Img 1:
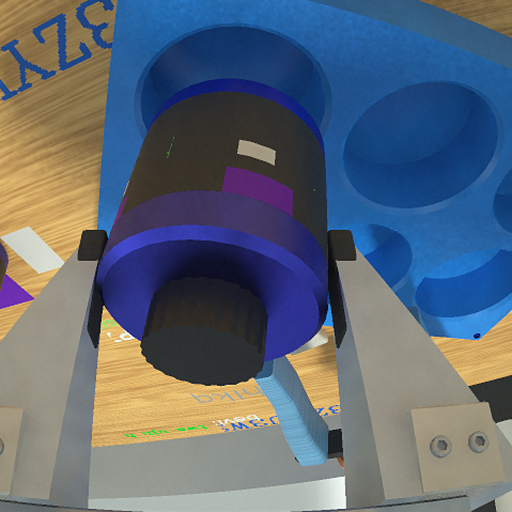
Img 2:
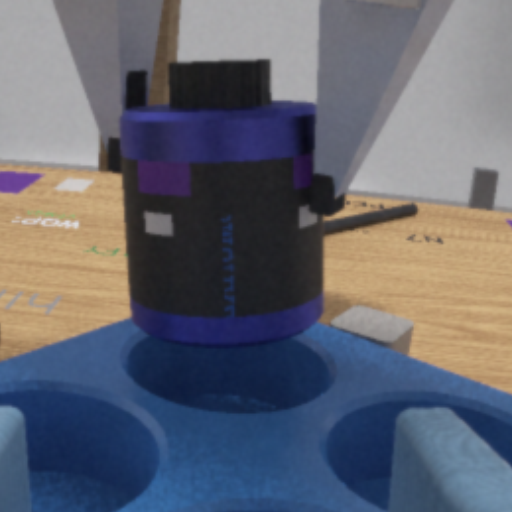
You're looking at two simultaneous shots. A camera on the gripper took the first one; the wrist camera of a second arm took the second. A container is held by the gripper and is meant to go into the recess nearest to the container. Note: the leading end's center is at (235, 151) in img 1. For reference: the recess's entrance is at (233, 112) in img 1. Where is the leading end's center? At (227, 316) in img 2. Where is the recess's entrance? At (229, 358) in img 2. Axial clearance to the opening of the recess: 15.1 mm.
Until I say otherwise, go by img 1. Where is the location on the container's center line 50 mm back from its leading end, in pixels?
(214, 281)
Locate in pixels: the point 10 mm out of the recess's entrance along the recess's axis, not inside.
(234, 131)
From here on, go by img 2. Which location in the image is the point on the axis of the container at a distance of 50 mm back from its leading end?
(221, 139)
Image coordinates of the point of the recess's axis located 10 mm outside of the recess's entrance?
(231, 327)
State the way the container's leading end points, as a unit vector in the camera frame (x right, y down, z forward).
[0.03, 0.97, 0.26]
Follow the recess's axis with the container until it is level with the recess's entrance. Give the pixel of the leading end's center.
(223, 363)
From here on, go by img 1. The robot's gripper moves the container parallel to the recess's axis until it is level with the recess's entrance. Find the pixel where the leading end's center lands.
(234, 122)
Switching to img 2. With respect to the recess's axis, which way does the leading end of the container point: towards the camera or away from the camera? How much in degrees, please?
towards, 4 deg
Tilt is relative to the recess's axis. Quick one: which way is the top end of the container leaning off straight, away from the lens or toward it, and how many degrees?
Away from the lens, 4°
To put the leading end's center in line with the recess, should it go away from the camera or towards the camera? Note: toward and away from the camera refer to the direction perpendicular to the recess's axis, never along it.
away
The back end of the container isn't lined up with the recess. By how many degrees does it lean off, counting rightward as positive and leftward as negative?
-6°
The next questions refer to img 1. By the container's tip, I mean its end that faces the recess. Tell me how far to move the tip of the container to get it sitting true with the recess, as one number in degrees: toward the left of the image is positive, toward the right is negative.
7°
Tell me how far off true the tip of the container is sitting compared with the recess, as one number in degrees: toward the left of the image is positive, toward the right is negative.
-7°
